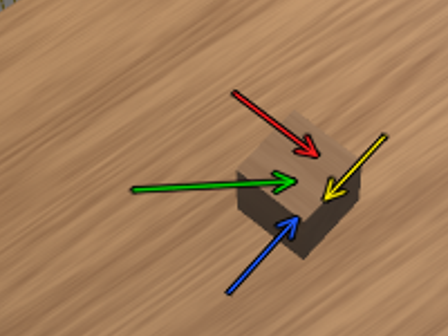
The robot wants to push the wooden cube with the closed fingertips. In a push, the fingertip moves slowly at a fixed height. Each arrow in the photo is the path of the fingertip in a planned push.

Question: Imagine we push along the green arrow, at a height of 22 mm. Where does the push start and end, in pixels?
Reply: From (133, 189) to (292, 181)

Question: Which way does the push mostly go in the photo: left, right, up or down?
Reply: right

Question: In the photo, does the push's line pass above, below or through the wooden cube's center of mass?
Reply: Through it

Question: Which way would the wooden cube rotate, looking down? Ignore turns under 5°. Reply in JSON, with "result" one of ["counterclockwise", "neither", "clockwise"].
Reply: {"result": "neither"}
